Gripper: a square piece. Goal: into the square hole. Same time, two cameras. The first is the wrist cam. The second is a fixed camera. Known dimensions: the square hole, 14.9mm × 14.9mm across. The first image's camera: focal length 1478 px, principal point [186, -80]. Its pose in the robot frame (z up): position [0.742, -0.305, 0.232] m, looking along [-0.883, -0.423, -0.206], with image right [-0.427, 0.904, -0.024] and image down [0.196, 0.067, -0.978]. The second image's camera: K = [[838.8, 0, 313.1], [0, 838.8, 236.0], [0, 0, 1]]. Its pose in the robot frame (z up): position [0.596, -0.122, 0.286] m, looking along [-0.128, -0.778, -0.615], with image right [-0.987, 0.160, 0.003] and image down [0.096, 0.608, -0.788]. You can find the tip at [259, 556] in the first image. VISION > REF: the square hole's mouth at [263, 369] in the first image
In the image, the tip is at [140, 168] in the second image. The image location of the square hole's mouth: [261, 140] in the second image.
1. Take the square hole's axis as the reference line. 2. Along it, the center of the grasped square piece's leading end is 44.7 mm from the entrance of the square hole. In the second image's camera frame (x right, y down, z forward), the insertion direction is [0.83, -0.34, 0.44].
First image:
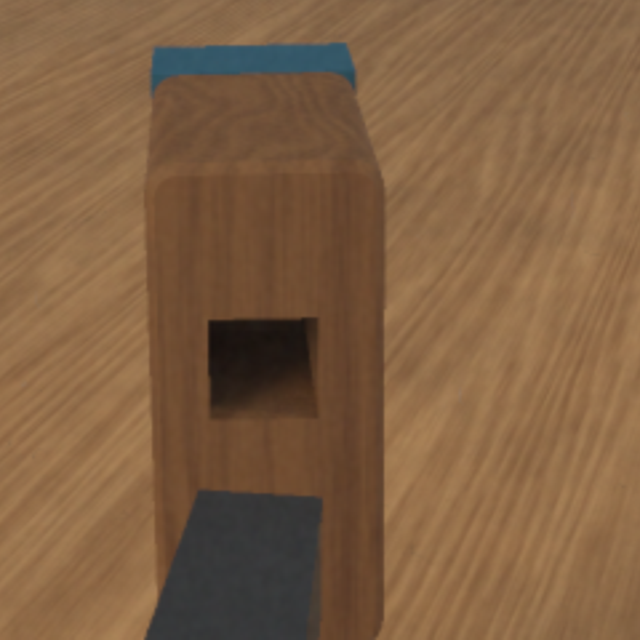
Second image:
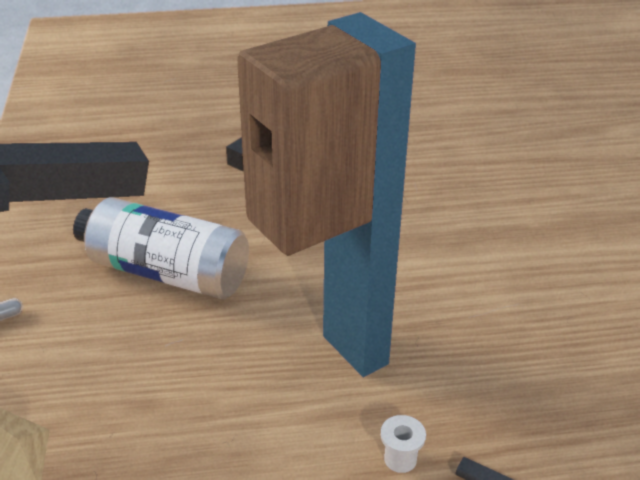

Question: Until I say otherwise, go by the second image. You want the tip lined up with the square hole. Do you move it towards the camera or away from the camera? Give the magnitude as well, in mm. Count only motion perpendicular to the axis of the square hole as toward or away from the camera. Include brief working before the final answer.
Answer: The second image: tip at [140, 168], square hole at [261, 140]
The first image: tip at [259, 556], square hole at [263, 369]
Let g be the gap along the axis, d the offset away from the second image's camera, and s the offset downward in the second image
s ≈ -4.0 mm
In the second image it looks 40.5 mm out along the axis: 0.9 g + 0.43 d = 40.5
In the first image it looks -2.2 mm across the axis (right is positive): -0.86 d + 0.51 s = -2.2
Solving: g = 44.9 mm, d = 0.2 mm
So: 0.2 mm towards
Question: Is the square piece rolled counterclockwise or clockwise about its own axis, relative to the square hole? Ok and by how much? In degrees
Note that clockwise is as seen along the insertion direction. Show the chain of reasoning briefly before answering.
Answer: Across its tip, its midline runs from [137, 185] to [143, 151]
Matched to the square hole, that would run from [138, 186] to [142, 151]
So it's rolled about 1° clockwise
So: 1 degree clockwise
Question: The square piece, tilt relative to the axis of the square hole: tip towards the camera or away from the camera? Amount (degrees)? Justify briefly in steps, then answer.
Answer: If it were straight, the square piece would be seen about 73° from end-on
It's seen about 71° from end-on
Its rear end leans 73 - 71 = 2° towards the camera, so its tip points away from the camera
So: 2 degrees away
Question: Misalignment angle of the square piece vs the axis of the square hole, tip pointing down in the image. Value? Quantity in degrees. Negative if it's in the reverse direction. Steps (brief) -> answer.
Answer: Tip at [140, 168]
30 mm back along its center line: [47, 171]
If it were straight, that would be at [52, 198]
The difference has a component of 26.9 px up in the image
At about 3.25 px/mm, that's 26.9 / 3.25 = 8.3 mm
Its rear end leans asin(8.3 / 30) = 16° that way, so its tip points down in the image
So: 16
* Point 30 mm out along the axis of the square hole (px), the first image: [275, 500]
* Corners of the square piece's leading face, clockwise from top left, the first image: [198, 489], [322, 497], [320, 624], [196, 615]
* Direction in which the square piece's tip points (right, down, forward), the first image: [0.13, 0.05, 0.99]
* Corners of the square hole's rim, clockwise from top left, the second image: [249, 113], [271, 131], [272, 167], [251, 149]
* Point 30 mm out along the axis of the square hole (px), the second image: [184, 166]
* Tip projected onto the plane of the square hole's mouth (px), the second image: [257, 129]
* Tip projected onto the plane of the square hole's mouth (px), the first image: [245, 348]
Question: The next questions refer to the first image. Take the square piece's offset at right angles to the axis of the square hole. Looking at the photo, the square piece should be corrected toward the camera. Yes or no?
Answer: No
